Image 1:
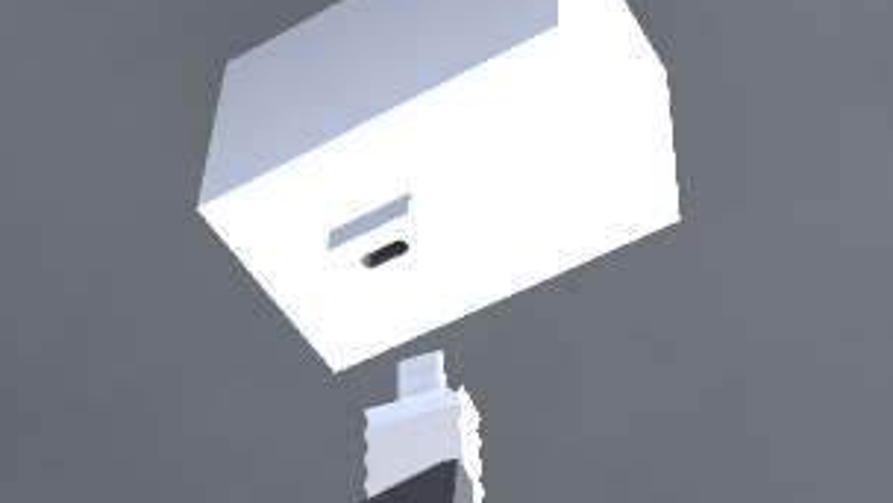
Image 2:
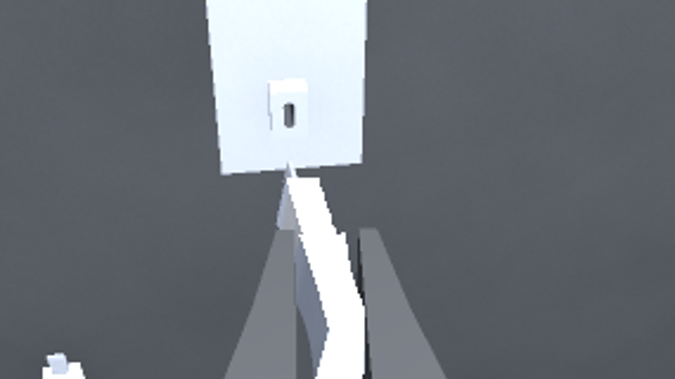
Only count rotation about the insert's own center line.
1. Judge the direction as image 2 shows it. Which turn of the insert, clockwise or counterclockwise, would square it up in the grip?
counterclockwise
